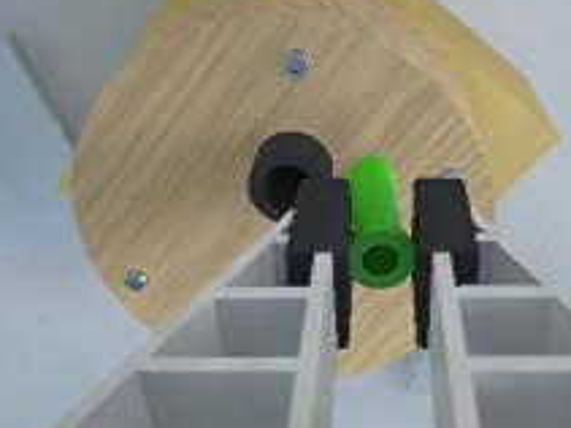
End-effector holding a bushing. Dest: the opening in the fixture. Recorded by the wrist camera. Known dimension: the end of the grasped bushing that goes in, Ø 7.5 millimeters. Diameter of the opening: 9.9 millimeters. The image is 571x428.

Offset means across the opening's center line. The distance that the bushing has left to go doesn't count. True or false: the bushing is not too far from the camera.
True
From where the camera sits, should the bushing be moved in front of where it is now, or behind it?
behind
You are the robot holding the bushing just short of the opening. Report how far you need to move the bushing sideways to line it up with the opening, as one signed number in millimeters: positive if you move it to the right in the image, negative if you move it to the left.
-14.3 mm
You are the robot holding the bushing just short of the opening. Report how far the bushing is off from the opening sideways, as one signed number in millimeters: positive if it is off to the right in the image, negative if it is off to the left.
+14.3 mm
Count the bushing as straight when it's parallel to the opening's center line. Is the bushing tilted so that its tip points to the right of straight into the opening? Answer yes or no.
no
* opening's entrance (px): [288, 190]
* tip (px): [371, 174]
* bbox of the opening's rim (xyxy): [261, 166, 315, 213]
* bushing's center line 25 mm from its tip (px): [380, 257]
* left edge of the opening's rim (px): [261, 187]
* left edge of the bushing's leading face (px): [350, 172]
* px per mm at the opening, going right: 5.5
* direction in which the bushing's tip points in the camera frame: [-0.05, -0.58, 0.81]
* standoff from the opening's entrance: 4.2 mm
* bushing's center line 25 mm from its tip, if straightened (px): [369, 258]
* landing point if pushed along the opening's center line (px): [371, 163]
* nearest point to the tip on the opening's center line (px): [285, 202]
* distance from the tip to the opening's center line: 16.3 mm
